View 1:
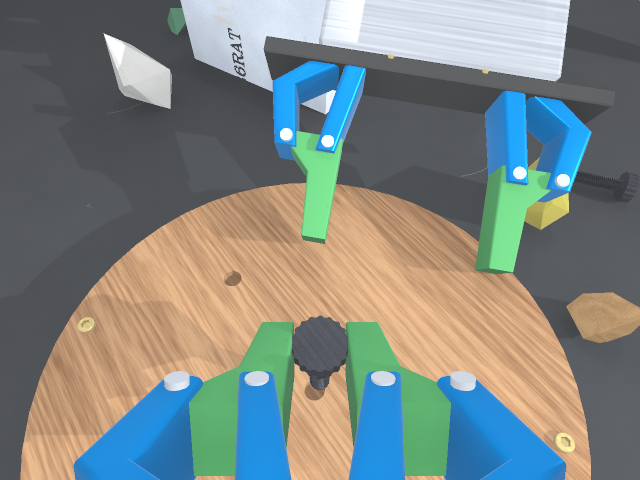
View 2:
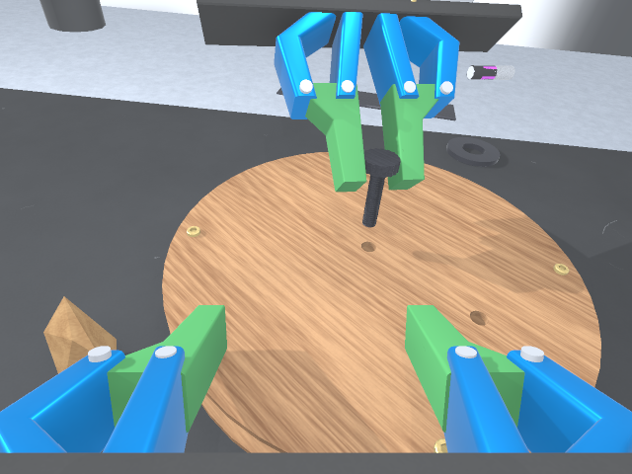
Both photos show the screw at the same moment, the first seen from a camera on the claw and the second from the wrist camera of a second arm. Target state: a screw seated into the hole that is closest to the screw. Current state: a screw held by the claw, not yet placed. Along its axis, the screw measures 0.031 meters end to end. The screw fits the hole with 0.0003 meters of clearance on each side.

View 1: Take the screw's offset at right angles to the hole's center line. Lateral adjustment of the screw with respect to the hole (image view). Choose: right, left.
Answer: Left
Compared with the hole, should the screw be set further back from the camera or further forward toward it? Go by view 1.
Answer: Further back
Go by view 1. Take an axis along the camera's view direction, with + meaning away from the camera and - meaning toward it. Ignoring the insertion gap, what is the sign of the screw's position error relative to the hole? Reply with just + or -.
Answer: -
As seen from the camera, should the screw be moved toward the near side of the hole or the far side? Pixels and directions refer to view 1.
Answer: far
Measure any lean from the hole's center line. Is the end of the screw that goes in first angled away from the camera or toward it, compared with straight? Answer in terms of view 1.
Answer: away
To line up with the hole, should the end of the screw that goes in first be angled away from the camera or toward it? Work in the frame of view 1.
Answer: toward
